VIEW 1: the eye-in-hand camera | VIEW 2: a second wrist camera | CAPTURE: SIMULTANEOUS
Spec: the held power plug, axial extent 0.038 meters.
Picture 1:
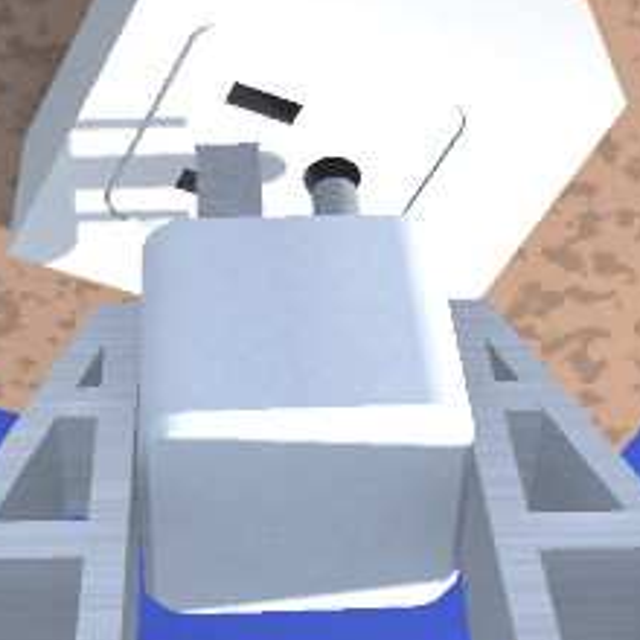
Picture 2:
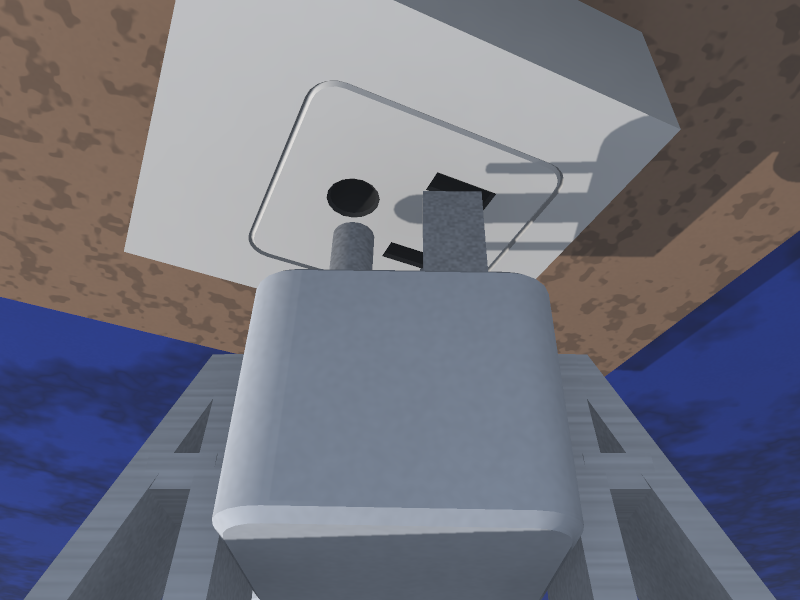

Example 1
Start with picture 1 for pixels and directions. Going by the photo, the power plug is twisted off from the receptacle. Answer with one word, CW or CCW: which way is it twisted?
CCW
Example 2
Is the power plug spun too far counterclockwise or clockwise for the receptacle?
Counterclockwise
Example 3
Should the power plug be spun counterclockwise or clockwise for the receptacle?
Clockwise
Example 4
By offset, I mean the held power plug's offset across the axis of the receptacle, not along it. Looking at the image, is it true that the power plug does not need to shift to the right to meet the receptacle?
No
